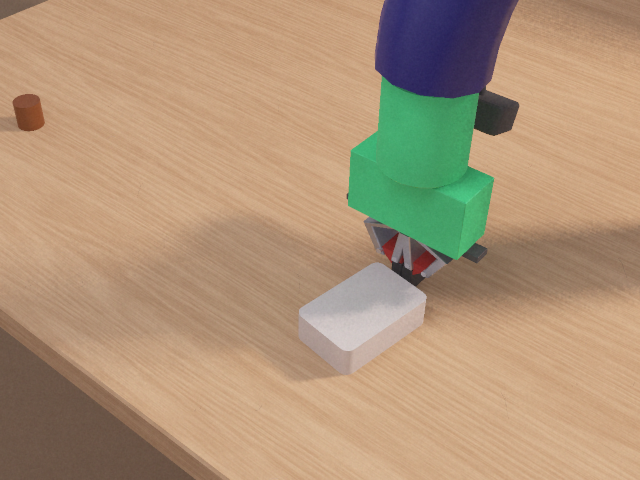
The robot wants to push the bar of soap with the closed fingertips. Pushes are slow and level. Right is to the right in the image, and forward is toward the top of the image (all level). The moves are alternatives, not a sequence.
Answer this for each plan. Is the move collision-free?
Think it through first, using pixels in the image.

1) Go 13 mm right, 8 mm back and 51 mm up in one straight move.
Path of the gripper's tip: [407, 280] to [431, 238]
Height above the table: 6 mm to 56 mm
Nothing is in the way.
Answer: Yes.

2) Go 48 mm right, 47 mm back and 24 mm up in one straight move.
Path of the gripper's tip: [407, 280] to [480, 301]
Height above the table: 6 mm to 29 mm
Nothing is in the way.
Answer: Yes.
